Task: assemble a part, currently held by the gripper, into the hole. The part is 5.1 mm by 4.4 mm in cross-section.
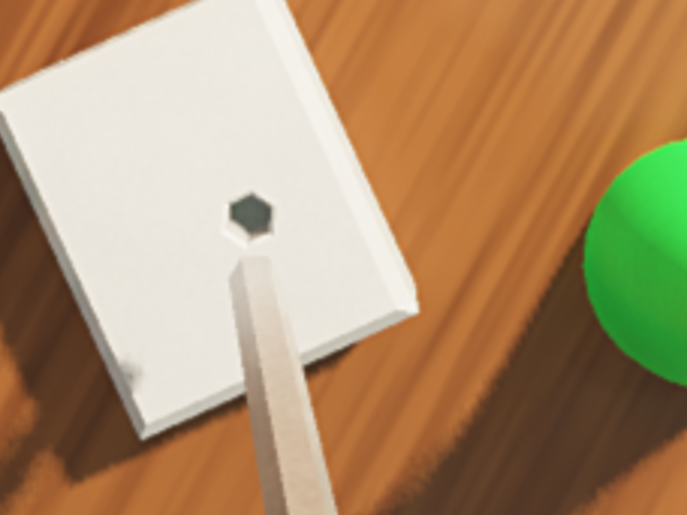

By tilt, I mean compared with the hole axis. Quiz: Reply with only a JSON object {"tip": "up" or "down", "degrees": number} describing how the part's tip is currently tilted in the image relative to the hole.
{"tip": "up", "degrees": 6.6}
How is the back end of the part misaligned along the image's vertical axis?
Tilted down
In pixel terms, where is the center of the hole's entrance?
(248, 220)
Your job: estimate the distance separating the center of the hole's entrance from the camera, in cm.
18.5 cm
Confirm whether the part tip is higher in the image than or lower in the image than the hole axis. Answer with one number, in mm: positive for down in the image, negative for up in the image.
+1.1
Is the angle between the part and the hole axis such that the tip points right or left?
left
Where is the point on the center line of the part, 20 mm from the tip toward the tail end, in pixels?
(271, 363)
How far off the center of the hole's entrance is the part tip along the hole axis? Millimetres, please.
Hard to tell when looking along the axis: probably 11 to 31 mm. A look from the side would settle it.
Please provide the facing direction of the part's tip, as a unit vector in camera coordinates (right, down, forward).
[-0.14, -0.11, 0.98]
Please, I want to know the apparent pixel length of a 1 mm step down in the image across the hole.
9.0
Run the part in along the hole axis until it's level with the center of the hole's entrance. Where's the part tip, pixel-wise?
(264, 229)
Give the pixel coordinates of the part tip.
(253, 276)
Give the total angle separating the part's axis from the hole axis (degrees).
10.2
